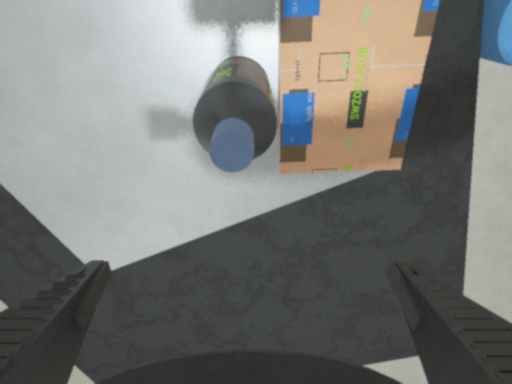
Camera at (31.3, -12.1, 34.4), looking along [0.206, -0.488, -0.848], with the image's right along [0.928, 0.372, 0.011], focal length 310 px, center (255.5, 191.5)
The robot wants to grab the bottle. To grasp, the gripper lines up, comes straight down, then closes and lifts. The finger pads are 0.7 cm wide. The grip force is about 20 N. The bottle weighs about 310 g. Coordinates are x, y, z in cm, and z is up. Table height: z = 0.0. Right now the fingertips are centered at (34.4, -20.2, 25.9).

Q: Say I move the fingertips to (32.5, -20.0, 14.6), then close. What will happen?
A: It's held firmly, and lifts cleanly.
